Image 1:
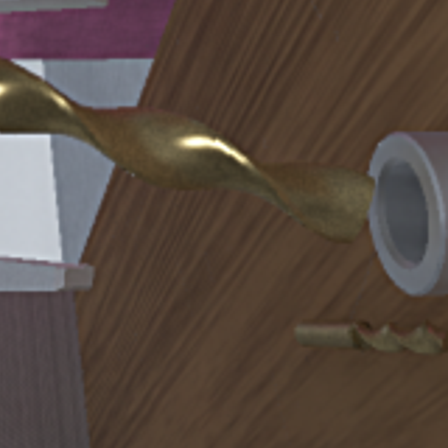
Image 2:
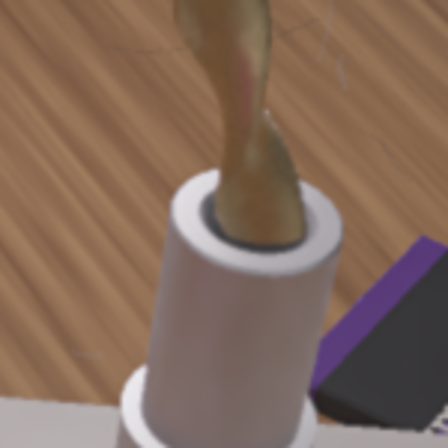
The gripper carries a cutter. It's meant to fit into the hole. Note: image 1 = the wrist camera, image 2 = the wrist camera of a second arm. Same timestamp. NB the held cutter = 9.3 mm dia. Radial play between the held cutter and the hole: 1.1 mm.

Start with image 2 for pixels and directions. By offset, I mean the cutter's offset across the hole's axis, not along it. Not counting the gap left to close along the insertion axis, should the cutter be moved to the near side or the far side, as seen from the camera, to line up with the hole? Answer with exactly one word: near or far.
far

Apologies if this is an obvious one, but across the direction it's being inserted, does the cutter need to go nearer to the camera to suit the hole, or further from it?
further

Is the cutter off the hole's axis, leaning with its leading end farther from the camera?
yes

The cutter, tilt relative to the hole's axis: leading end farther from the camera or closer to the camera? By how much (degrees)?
farther, 4°

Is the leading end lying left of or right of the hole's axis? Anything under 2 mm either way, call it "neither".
neither

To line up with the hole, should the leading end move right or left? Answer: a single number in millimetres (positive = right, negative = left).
-0.9
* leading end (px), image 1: (360, 210)
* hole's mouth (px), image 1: (401, 212)
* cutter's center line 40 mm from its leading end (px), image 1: (58, 115)
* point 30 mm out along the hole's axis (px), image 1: (159, 221)
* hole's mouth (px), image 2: (257, 217)
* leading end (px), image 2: (264, 230)
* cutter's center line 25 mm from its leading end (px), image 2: (224, 25)
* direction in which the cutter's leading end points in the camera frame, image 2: [0.22, 0.65, 0.73]
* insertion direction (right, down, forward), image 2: [-0.10, 0.67, 0.74]
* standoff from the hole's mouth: 2.5 mm
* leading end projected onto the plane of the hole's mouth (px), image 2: (260, 249)
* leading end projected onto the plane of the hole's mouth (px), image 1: (379, 210)
